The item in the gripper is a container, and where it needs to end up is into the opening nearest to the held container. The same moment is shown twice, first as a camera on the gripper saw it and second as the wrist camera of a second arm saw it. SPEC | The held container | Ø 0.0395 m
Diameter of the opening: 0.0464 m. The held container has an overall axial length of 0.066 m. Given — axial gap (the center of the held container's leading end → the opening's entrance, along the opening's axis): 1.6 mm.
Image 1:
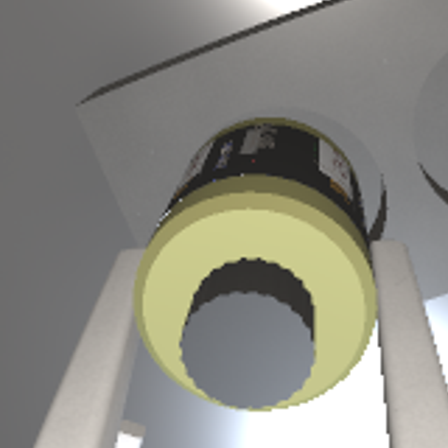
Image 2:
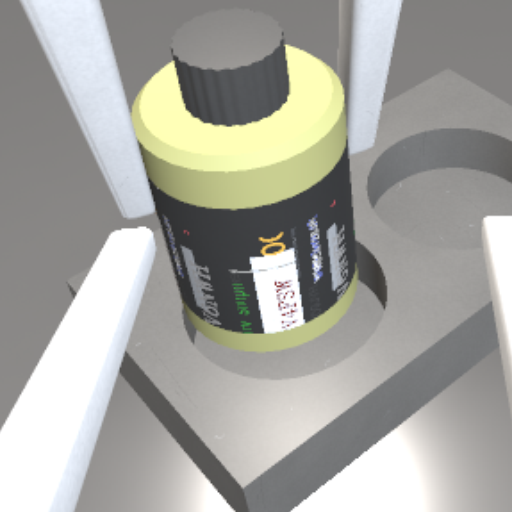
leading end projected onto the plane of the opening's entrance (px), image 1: (271, 200)
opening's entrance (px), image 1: (283, 209)
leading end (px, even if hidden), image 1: (271, 202)
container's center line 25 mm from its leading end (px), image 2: (257, 207)
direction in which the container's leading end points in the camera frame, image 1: [-0.02, -0.36, 0.93]
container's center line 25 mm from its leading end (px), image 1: (264, 245)
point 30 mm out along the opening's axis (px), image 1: (276, 262)
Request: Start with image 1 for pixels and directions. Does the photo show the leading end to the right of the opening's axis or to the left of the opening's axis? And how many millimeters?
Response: 2.8 mm left
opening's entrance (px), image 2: (285, 295)
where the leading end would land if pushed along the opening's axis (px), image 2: (272, 291)
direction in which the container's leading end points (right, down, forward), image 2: [0.02, 0.73, 0.69]
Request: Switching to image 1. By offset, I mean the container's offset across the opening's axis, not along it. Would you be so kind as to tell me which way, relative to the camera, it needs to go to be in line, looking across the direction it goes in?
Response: Away from the camera
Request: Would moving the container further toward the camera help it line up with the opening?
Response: No
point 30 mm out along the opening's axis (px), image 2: (269, 198)
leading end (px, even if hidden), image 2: (271, 287)
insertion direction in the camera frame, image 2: [0.02, 0.73, 0.69]
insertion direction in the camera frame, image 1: [-0.02, -0.36, 0.93]
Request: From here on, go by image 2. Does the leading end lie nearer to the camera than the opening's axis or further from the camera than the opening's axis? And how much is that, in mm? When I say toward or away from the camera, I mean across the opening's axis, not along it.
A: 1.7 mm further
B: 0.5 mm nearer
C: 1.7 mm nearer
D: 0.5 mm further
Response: A
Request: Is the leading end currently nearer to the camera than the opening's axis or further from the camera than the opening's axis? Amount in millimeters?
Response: 1.7 mm further
